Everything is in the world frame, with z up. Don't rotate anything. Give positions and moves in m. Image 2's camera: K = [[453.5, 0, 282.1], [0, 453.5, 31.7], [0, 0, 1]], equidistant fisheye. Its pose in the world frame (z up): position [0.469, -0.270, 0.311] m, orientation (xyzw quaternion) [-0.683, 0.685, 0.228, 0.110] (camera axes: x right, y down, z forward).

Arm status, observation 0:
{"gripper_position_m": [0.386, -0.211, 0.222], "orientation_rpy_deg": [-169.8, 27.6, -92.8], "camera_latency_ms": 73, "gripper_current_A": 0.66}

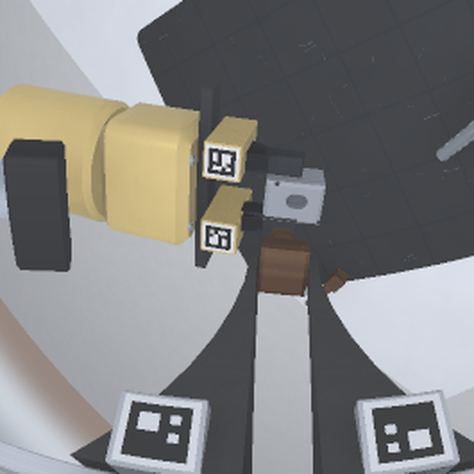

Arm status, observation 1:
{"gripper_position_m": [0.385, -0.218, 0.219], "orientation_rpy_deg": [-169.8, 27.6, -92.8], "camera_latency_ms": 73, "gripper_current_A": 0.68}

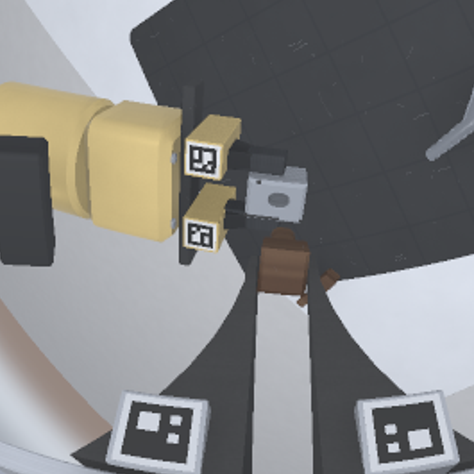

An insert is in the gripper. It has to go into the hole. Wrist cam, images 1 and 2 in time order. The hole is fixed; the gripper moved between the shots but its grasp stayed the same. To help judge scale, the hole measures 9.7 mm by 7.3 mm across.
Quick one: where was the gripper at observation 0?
[0.386, -0.211, 0.222]
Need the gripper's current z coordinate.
0.219
